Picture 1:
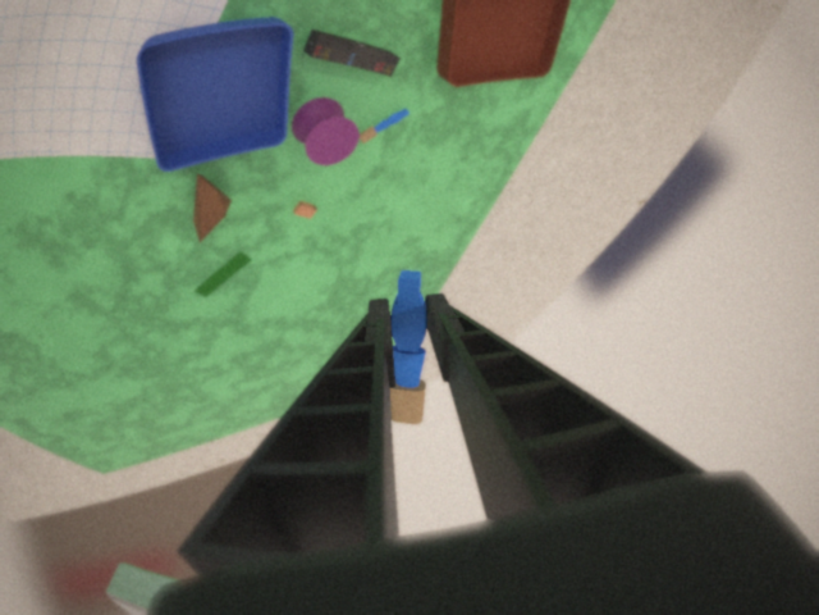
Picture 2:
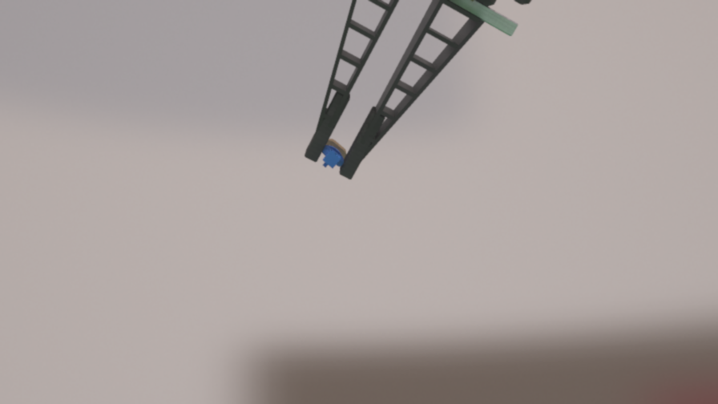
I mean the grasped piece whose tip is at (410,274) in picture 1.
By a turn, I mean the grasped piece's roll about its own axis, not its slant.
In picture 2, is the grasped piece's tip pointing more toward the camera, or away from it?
Toward
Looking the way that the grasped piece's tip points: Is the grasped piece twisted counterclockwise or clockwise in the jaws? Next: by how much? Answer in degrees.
Counterclockwise, 13°
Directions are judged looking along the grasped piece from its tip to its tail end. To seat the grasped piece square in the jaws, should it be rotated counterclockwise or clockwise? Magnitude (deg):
Counterclockwise, 13°
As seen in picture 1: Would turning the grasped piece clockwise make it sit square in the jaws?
No
